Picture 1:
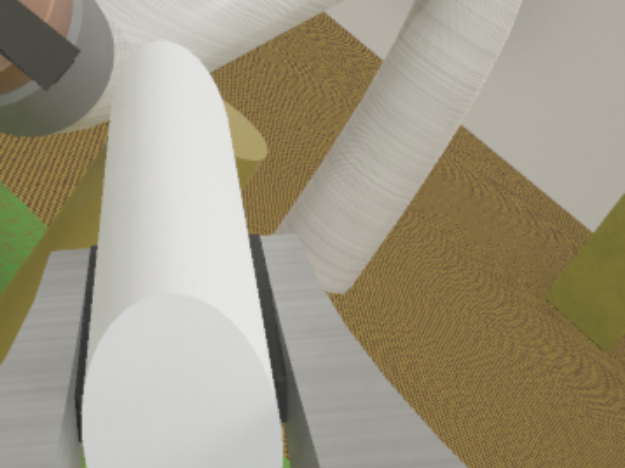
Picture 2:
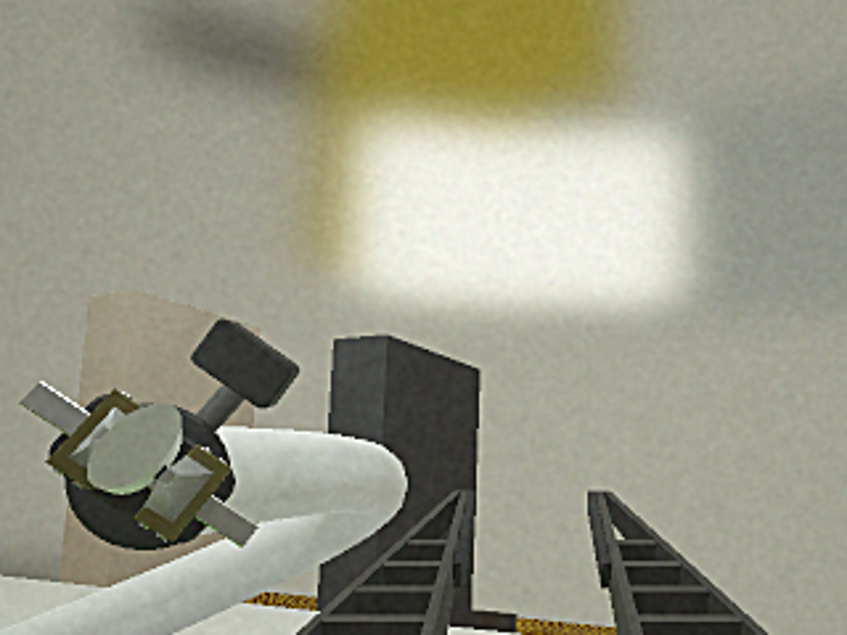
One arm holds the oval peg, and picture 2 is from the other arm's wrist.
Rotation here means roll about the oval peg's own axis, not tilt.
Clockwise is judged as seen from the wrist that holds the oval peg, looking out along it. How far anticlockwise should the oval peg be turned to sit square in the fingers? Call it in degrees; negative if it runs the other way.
-5.3
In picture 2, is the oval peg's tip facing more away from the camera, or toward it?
Toward
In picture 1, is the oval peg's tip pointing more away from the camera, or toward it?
Away
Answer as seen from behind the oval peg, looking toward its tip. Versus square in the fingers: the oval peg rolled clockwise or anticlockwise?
Anticlockwise
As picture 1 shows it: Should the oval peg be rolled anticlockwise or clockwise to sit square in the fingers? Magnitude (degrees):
5.3° clockwise
